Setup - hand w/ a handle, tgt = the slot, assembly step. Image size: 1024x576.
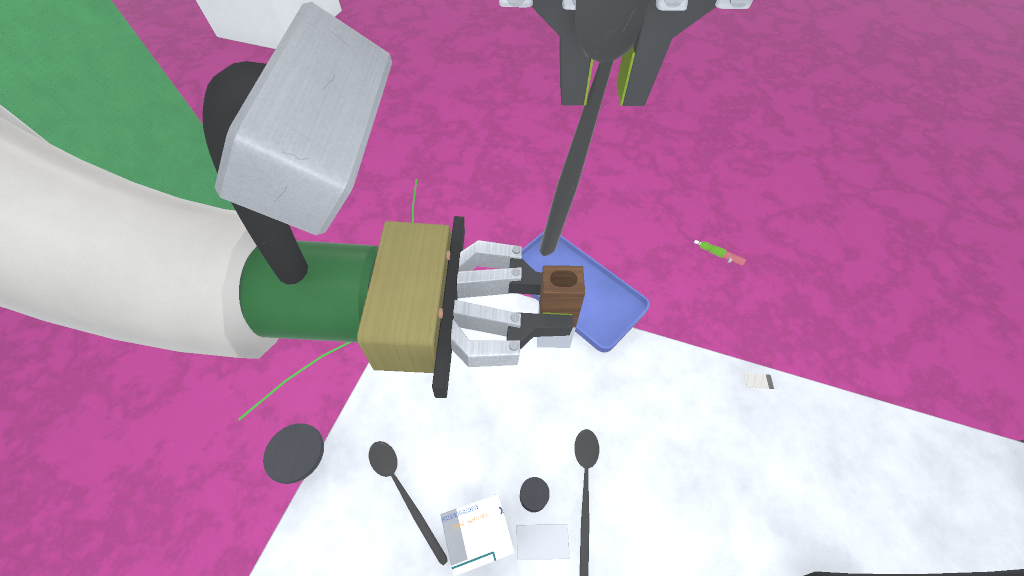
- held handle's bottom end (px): (546, 253)
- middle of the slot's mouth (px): (563, 278)
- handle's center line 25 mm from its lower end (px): (555, 224)
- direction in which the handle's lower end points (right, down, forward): [-0.09, 0.43, 0.90]
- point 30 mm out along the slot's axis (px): (570, 239)
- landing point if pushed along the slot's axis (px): (545, 255)
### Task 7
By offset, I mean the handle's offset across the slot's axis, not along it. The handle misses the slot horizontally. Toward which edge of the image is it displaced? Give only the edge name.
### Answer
left
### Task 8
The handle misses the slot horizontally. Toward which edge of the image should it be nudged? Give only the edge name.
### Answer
right
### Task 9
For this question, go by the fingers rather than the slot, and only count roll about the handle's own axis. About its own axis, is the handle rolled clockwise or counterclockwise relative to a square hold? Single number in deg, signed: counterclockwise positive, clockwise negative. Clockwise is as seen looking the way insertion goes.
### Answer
23.0
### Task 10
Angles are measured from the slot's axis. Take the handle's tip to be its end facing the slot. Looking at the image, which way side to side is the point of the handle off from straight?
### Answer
Left
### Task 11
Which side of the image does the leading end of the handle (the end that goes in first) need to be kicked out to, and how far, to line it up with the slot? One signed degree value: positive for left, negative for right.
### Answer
-6.2°
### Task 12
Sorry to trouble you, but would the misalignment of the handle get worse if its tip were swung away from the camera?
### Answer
Yes
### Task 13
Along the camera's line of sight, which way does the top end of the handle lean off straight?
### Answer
Toward the camera
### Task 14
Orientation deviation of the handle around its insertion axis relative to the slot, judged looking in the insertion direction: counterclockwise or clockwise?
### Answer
counterclockwise
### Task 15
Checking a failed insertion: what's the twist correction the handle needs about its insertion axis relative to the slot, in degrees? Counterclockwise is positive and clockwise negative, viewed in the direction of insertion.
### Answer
-23.2°
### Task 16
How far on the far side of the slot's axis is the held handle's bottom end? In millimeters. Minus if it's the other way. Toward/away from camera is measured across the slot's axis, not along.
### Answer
12
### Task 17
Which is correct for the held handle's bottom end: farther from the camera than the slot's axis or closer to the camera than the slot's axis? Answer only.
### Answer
farther
